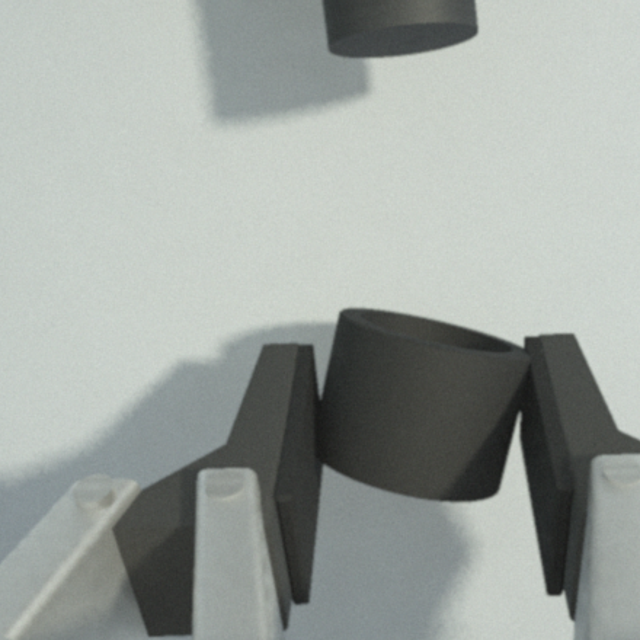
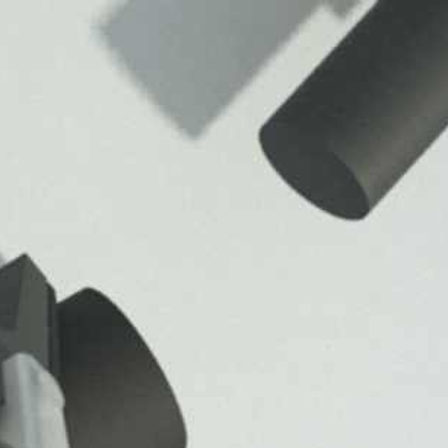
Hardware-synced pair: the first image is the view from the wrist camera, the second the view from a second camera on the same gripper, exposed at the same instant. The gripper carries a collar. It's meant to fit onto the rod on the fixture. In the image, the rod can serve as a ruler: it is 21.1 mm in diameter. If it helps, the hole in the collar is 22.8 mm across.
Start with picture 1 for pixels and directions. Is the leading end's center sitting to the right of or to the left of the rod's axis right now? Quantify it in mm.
0.0 mm
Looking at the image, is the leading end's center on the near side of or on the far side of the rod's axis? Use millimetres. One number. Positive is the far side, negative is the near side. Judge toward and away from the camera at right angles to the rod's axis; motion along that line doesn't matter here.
-0.3
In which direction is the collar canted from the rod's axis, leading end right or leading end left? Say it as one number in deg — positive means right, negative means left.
19
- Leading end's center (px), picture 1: (436, 331)
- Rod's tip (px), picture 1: (403, 41)
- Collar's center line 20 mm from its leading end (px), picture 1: (406, 460)
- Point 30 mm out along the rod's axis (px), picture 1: (428, 257)
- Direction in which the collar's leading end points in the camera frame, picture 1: [0.22, -0.96, -0.16]
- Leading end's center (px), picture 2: (132, 370)
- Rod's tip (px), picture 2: (311, 173)
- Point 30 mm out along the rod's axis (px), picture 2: (179, 317)
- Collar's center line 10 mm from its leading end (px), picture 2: (75, 403)
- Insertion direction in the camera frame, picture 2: [0.68, -0.73, 0.04]
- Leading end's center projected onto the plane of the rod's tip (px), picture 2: (313, 173)
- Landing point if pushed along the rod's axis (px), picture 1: (403, 41)
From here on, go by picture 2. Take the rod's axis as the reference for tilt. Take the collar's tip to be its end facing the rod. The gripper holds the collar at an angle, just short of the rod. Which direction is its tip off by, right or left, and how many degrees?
Right, 16 degrees
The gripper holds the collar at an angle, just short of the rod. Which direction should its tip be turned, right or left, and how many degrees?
Left, 16 degrees
